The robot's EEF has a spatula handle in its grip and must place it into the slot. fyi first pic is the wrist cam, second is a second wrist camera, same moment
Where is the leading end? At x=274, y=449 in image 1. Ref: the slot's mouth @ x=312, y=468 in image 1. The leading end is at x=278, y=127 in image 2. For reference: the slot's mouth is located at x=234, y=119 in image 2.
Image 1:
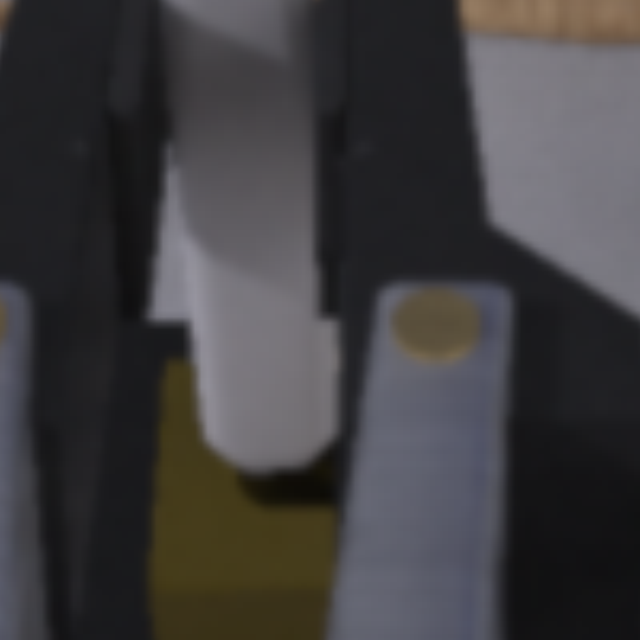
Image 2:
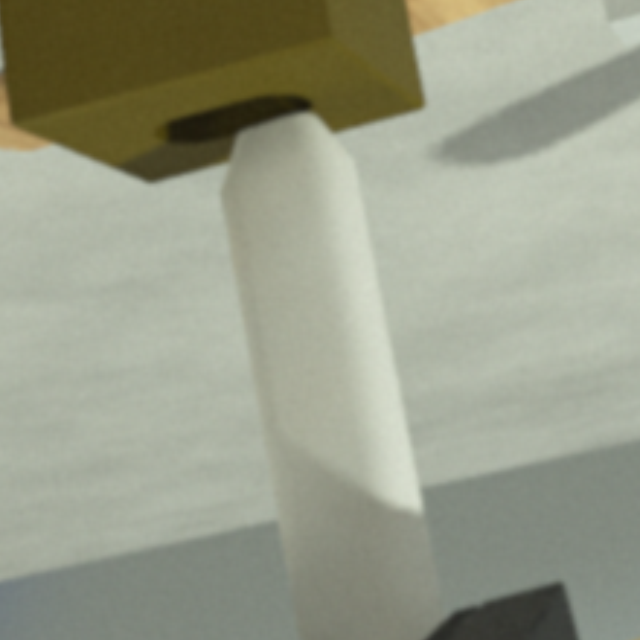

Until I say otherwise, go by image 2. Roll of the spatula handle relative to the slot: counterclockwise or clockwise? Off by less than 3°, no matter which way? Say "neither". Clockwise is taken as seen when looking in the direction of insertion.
counterclockwise
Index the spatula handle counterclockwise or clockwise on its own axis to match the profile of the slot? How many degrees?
6° clockwise
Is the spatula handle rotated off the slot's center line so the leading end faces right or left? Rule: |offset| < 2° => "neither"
neither
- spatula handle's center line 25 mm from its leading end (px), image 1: x=258, y=252
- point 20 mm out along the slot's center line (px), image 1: x=304, y=320
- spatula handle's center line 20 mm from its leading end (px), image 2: x=327, y=388
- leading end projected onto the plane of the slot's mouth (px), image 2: x=275, y=112
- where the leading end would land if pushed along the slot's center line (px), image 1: x=275, y=457
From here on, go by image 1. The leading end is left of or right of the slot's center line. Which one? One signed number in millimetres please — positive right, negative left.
-2.7
